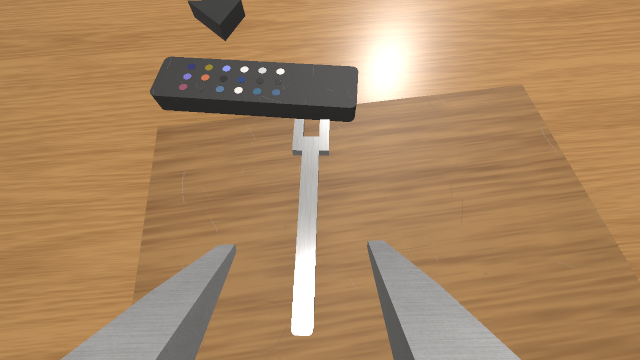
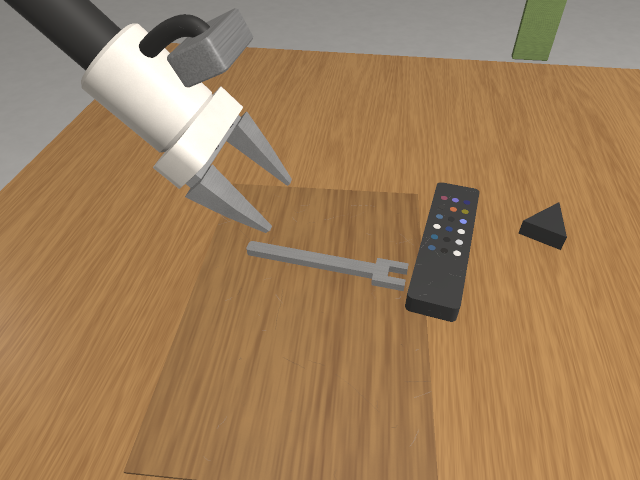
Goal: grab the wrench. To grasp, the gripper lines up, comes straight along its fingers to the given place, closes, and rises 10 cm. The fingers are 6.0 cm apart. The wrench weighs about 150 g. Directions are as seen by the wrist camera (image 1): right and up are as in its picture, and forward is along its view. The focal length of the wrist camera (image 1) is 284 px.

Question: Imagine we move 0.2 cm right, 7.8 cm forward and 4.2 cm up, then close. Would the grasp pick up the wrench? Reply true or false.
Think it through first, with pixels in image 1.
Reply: Open fingertips: (270, 165) and (352, 163)
Their height above the table: 1.7 cm
Way in: clear.
Between the pads: nothing. They close 1.2 cm to the side of it.
Answer: false
